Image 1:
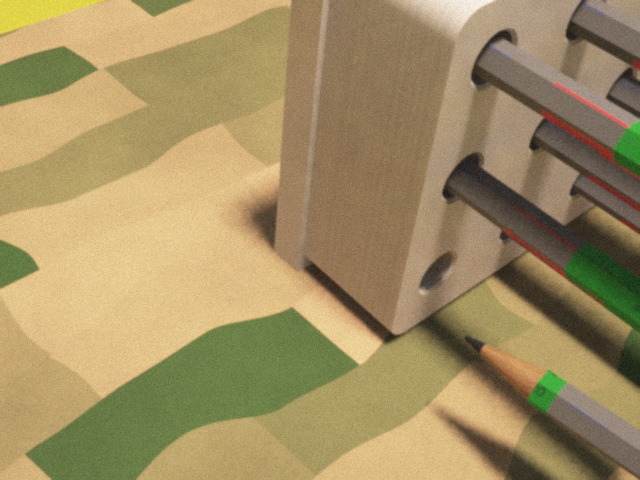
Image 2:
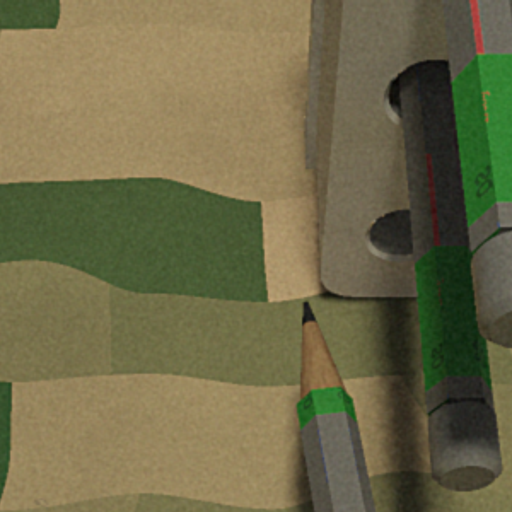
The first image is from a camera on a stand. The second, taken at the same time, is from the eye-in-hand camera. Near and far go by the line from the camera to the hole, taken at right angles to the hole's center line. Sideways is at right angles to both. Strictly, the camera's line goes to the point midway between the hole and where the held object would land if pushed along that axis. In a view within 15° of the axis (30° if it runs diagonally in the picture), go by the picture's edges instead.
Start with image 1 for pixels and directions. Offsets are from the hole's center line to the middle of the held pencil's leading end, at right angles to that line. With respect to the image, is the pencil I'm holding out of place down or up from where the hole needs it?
down

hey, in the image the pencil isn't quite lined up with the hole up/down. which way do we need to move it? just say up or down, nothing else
up

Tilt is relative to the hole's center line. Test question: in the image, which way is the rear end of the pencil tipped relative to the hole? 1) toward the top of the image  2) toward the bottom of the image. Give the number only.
1

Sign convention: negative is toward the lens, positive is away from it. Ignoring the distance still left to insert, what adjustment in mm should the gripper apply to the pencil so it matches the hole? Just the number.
20.3

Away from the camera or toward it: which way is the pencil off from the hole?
toward

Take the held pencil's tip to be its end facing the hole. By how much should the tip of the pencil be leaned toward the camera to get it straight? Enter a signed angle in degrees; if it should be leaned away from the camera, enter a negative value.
-5°

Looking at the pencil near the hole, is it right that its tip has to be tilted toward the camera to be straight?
No
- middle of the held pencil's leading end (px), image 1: (465, 336)
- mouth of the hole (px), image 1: (438, 273)
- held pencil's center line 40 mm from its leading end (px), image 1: (626, 446)
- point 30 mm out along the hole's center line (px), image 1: (528, 346)
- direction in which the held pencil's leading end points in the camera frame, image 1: [-0.75, -0.51, 0.43]
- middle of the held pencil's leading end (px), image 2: (305, 302)
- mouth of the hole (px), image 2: (403, 236)
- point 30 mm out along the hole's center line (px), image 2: (414, 374)
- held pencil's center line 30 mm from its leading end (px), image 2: (335, 462)
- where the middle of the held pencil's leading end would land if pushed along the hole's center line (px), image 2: (302, 193)
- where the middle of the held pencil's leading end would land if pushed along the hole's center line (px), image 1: (392, 275)
